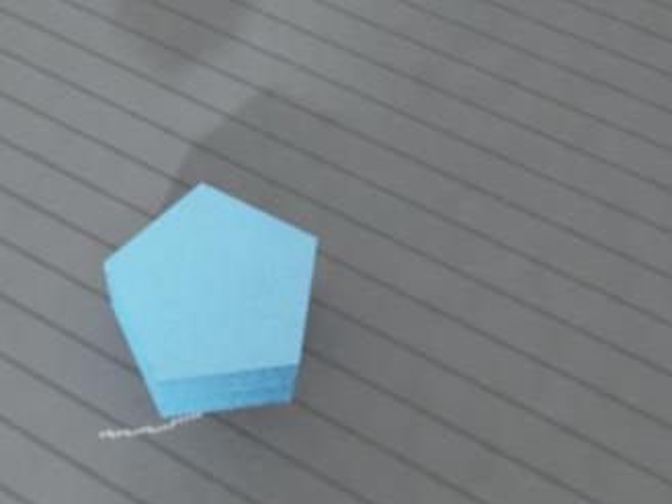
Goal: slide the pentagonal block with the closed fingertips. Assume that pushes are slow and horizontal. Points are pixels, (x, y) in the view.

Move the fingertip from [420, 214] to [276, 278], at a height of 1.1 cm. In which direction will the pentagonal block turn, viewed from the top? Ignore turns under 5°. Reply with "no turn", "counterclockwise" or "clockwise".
no turn
